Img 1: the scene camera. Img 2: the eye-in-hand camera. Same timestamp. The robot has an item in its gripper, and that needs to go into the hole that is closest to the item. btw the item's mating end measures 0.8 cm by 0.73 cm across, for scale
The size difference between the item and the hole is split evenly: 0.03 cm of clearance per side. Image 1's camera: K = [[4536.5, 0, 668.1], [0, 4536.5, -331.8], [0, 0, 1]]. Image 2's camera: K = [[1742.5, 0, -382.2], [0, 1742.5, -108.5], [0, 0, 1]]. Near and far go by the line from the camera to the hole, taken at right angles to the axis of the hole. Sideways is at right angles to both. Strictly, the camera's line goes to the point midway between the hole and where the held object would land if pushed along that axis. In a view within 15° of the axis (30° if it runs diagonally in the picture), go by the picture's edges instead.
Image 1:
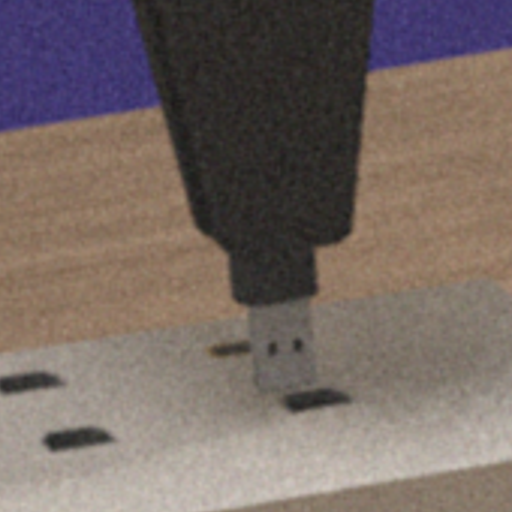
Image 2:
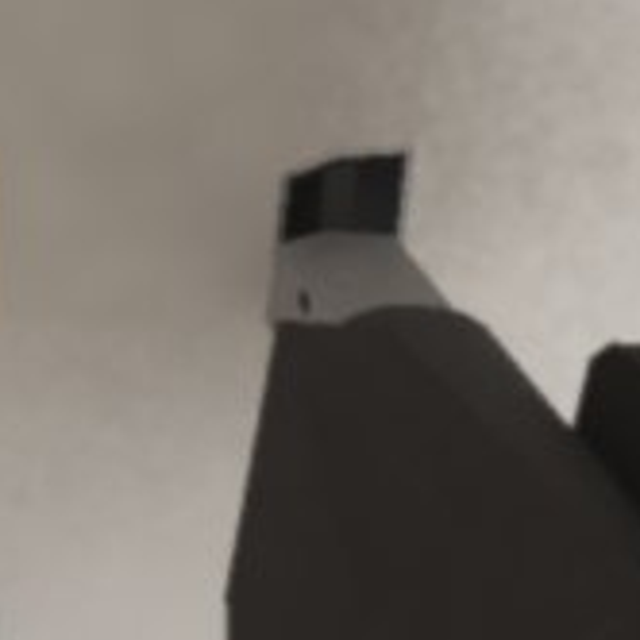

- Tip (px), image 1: x=283, y=384
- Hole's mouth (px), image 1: x=315, y=399
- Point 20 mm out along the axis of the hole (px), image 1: x=306, y=257
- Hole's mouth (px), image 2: x=342, y=215
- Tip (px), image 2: x=325, y=284
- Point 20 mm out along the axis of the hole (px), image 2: x=517, y=382
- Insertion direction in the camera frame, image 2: [-0.09, -0.28, 0.95]
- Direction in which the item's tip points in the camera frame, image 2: [0.03, -0.29, 0.96]
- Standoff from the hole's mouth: 2.2 mm
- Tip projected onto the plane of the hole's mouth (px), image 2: x=310, y=268
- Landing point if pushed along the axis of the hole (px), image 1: x=284, y=399
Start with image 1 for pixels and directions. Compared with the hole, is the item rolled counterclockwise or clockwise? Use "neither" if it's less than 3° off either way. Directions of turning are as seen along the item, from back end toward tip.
Clockwise
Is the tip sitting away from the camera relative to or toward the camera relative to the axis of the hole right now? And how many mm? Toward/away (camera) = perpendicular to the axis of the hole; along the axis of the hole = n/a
0.8 mm away
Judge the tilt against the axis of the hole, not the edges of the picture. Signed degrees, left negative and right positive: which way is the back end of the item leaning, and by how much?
-2.2°
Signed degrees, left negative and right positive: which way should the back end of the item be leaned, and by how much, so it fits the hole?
+2.2°
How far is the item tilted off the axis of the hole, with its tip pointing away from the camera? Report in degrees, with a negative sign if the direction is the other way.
-6.5
